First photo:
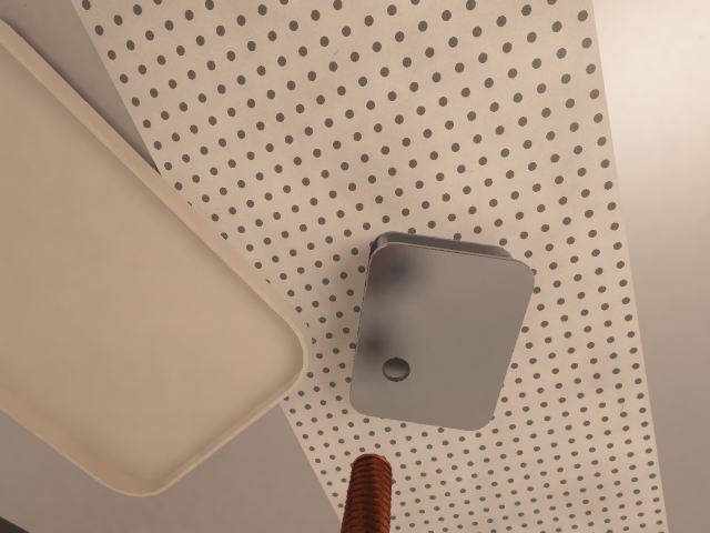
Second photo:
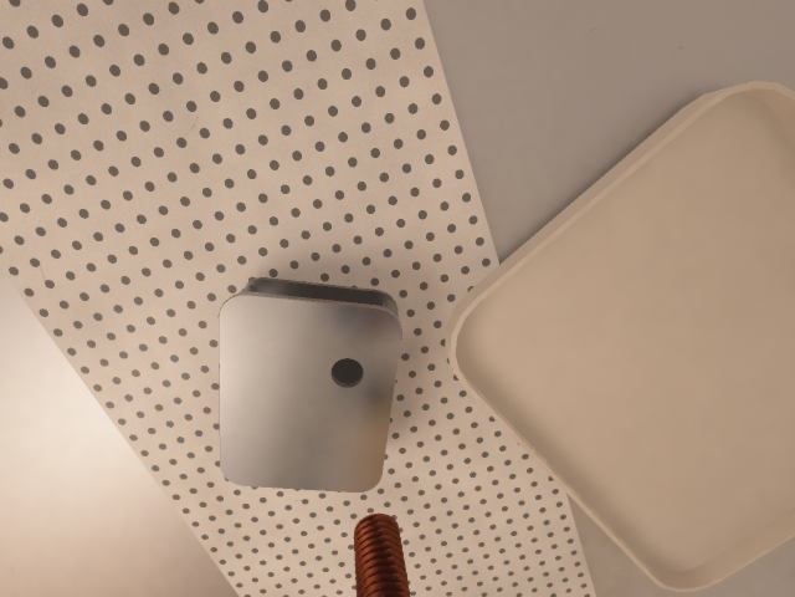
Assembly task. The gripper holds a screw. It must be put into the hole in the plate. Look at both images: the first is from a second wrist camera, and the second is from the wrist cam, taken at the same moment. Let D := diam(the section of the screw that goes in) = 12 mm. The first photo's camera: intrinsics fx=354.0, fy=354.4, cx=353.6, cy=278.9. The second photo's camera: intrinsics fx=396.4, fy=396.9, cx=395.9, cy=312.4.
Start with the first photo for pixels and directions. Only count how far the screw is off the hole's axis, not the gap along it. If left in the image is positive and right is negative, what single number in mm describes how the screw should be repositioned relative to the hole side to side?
-10.0 mm
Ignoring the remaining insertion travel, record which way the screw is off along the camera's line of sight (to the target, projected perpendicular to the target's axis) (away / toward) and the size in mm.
Toward, 11.6 mm
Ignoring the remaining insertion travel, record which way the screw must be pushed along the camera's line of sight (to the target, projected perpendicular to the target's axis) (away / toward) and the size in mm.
Away, 11.6 mm
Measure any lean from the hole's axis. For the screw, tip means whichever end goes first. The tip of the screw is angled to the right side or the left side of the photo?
It is angled to the right side.
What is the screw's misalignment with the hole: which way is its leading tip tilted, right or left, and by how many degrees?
Right, 4 degrees
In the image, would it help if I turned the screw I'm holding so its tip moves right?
No
